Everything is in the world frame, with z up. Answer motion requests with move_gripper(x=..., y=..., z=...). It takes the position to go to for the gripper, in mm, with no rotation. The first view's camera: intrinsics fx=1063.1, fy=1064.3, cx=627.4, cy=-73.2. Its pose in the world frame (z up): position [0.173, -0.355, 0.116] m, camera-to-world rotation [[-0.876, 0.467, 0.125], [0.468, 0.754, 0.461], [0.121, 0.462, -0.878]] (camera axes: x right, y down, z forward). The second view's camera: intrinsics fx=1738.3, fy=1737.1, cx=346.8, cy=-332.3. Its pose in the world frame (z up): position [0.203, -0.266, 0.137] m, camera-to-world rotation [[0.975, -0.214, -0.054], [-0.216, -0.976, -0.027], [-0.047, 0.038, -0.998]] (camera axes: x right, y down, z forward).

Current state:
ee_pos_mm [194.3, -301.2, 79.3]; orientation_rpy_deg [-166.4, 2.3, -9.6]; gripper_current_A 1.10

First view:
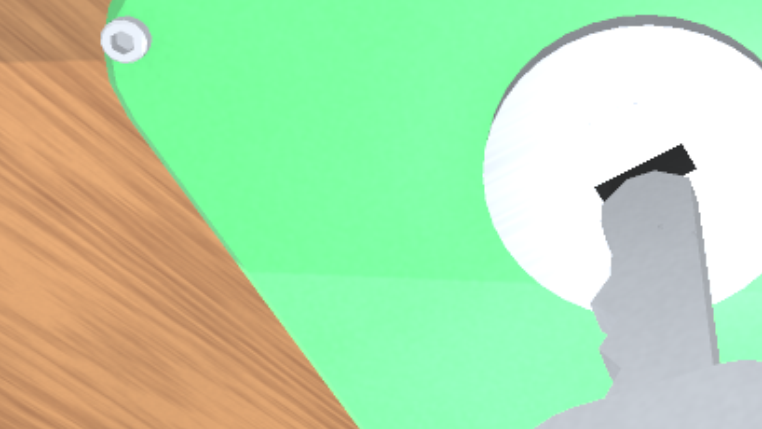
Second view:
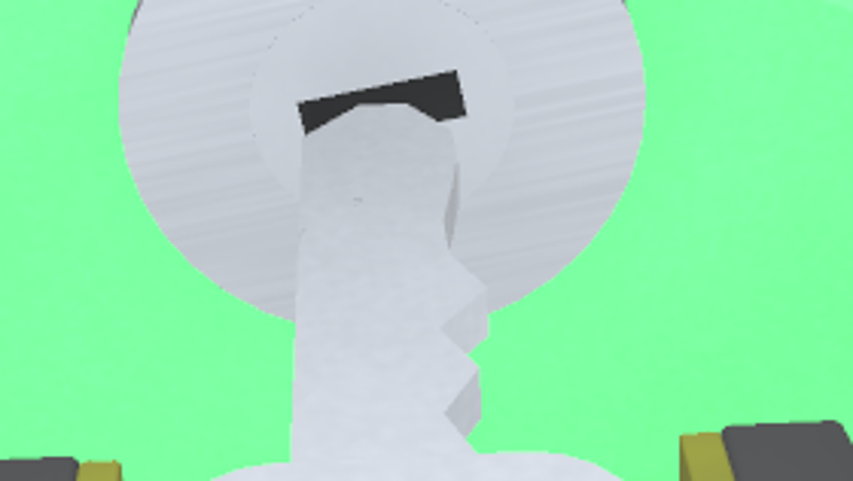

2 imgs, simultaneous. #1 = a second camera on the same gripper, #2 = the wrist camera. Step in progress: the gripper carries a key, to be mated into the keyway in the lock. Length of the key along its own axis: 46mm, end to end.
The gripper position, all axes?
[194.3, -301.2, 79.3]
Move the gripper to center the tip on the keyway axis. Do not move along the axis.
move_gripper(x=194.3, y=-301.2, z=79.3)
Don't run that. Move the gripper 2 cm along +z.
move_gripper(x=194.3, y=-301.2, z=99.3)
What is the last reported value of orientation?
[-166.4, 2.3, -9.6]
